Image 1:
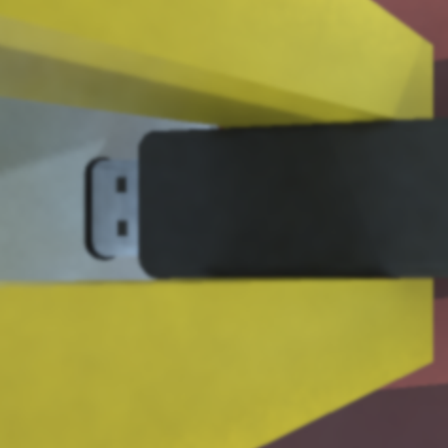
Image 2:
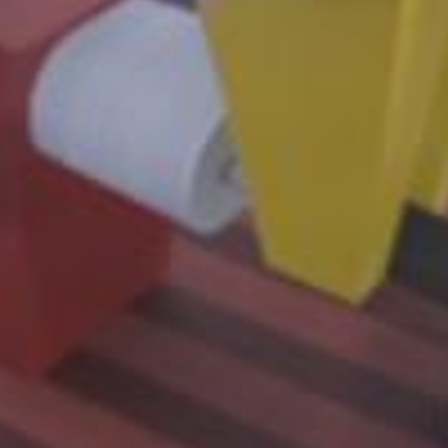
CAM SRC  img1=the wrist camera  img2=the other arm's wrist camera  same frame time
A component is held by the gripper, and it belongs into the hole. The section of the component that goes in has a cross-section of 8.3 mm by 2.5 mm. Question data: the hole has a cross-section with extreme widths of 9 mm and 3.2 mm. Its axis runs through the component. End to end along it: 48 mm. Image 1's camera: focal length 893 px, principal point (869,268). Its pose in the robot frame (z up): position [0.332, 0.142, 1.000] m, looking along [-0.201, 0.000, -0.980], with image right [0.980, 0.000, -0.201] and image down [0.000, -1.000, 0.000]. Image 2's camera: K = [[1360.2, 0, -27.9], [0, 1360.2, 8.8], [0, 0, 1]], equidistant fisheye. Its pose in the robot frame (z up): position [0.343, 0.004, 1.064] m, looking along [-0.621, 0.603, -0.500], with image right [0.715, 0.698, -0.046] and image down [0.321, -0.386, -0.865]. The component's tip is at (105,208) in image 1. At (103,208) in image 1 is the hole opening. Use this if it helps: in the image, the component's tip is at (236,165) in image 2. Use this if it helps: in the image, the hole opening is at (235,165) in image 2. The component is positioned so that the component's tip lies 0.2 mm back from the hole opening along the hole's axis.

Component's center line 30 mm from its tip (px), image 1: (409,200)
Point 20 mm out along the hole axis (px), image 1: (300,205)
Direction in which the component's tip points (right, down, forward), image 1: [-0.98, 0.01, 0.20]
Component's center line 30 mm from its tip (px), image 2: (404,242)
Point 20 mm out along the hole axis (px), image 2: (344,216)
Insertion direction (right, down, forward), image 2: [-0.71, -0.32, 0.62]
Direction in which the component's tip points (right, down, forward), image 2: [-0.72, -0.32, 0.62]
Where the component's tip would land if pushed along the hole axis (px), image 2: (235,164)
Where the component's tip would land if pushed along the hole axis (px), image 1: (103,208)
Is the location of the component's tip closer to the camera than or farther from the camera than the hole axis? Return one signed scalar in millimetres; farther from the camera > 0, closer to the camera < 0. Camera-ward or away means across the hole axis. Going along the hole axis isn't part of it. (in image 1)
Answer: 0
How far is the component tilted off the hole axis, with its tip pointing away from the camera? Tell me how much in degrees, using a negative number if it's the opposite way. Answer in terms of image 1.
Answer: -0.1
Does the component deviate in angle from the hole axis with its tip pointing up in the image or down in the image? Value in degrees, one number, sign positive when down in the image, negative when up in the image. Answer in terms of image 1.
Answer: 0.4
